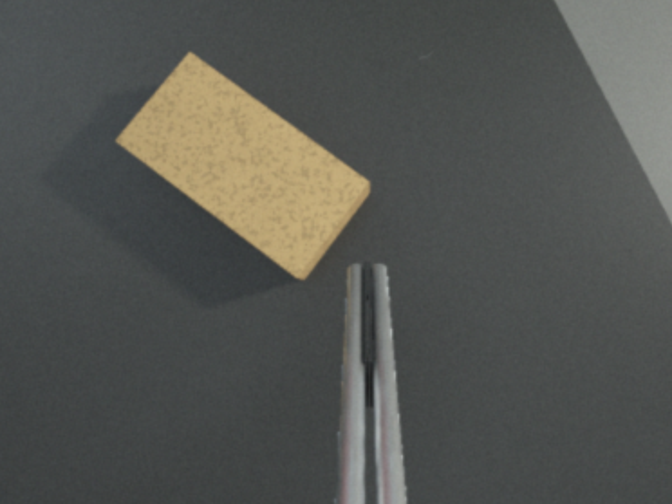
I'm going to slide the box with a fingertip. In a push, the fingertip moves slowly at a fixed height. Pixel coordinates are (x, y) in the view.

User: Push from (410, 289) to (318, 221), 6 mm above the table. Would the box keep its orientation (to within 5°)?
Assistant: Yes
